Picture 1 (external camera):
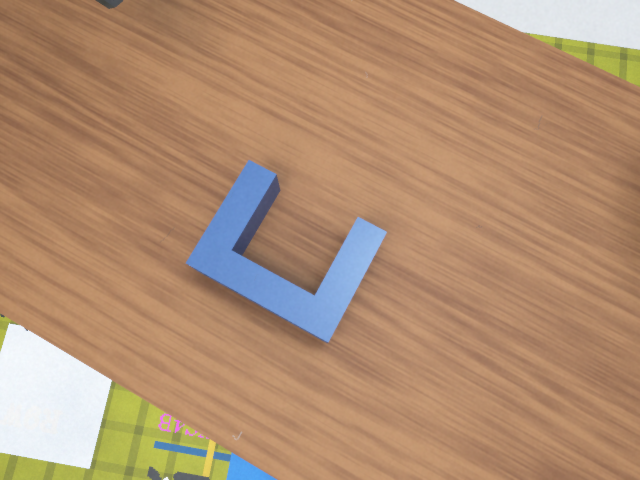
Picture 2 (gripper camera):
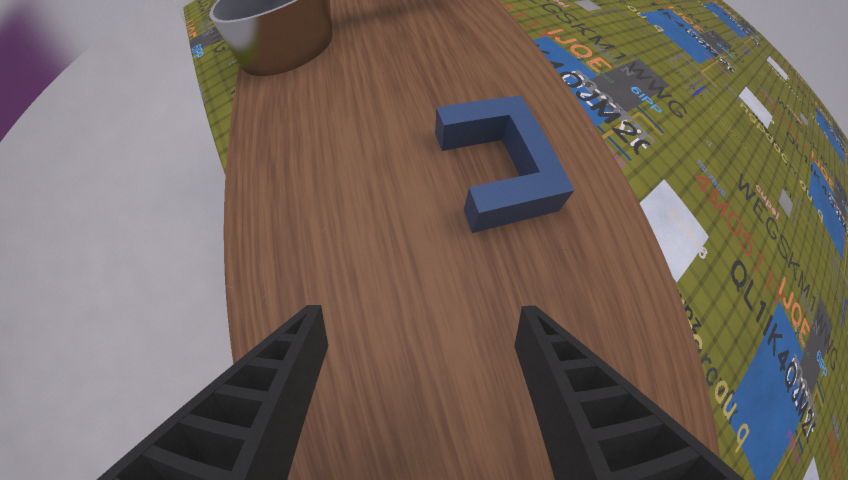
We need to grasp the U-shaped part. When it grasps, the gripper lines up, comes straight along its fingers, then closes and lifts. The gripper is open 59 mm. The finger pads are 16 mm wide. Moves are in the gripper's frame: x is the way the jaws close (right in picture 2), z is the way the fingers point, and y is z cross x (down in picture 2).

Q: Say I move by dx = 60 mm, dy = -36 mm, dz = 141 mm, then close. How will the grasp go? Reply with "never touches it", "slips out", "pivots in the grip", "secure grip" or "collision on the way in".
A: secure grip

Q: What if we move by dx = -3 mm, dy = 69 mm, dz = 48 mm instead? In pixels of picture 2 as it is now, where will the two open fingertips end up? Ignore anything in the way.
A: (361, 373) and (471, 374)

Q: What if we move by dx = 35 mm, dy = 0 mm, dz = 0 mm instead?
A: (438, 329) and (613, 320)

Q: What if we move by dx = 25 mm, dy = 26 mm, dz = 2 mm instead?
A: (408, 382) and (569, 374)

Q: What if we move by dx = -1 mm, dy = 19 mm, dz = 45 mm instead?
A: (353, 300) and (485, 300)
